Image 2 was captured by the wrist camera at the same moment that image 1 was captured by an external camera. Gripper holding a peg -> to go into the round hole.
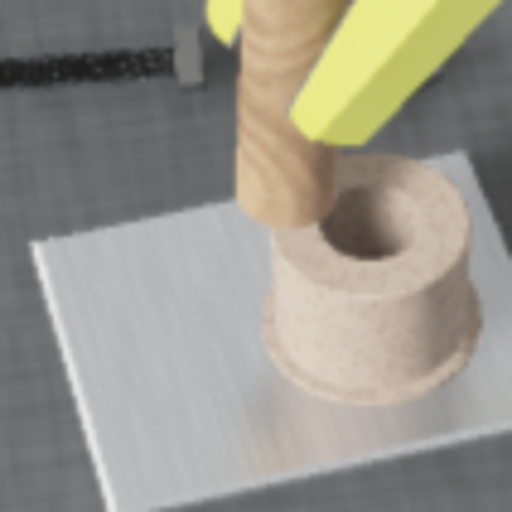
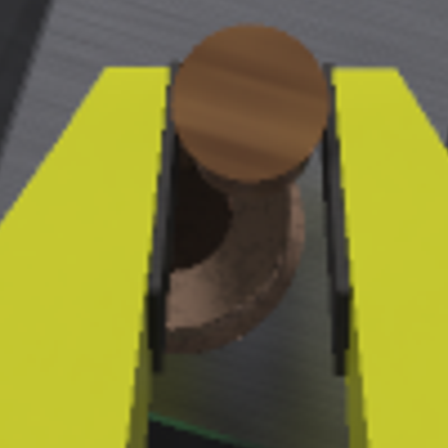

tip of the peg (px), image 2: (251, 136)
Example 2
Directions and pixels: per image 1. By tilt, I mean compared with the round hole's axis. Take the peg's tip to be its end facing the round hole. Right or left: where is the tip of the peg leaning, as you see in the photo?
left
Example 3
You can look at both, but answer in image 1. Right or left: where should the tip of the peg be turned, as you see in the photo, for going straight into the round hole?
right
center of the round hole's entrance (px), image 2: (168, 208)
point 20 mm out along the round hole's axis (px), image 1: (368, 121)
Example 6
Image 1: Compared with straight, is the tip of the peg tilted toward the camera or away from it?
The tip is tilted 2° toward the camera.
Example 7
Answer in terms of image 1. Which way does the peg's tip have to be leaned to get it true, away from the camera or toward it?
Away
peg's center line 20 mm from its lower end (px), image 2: (250, 122)
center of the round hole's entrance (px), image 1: (370, 222)
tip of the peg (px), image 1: (286, 193)
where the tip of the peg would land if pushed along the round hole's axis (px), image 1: (287, 204)
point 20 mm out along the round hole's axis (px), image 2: (159, 186)
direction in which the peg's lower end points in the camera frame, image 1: [-0.04, 0.64, 0.77]
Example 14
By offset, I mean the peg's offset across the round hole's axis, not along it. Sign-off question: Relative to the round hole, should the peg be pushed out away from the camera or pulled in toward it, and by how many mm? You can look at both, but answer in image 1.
In toward the camera, 4.1 mm
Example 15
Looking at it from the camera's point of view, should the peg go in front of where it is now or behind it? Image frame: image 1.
front
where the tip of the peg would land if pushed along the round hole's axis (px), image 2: (251, 139)
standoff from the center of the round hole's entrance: 2.3 mm
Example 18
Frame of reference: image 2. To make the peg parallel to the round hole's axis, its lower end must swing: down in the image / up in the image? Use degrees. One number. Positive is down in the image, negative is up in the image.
5
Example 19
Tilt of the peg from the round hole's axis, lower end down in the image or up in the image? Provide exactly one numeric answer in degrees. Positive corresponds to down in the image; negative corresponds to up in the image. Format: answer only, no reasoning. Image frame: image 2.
-5
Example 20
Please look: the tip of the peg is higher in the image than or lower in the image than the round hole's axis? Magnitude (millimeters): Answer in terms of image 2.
8.0 mm higher
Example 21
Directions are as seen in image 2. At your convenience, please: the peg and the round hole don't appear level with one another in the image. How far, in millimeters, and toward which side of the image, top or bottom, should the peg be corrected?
Toward the bottom, 8.0 mm
